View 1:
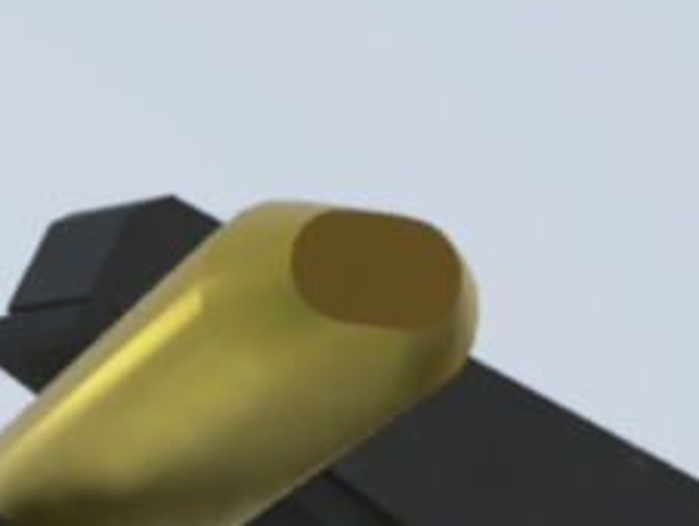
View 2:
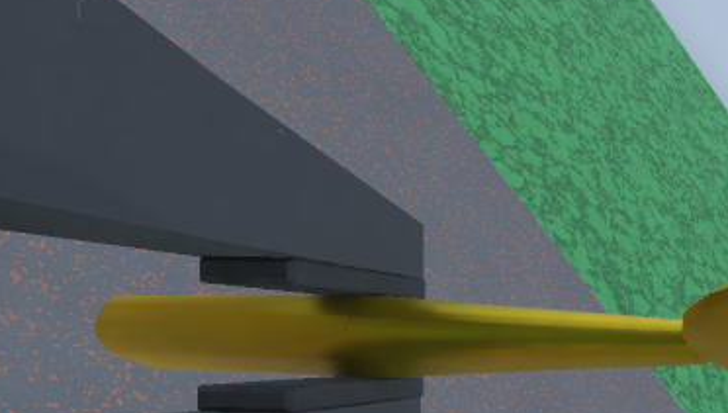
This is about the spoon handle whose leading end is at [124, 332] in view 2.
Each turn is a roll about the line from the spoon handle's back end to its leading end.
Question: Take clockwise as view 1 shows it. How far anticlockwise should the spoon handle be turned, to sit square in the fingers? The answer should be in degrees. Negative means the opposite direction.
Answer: -22
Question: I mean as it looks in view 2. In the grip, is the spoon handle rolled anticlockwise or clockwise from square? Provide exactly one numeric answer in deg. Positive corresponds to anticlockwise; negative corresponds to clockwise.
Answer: -22
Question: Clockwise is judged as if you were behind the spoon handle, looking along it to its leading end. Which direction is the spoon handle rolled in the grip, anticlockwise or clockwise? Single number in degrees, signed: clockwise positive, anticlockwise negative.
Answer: 22
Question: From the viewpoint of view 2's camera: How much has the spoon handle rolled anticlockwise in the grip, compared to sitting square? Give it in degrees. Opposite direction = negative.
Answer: -22
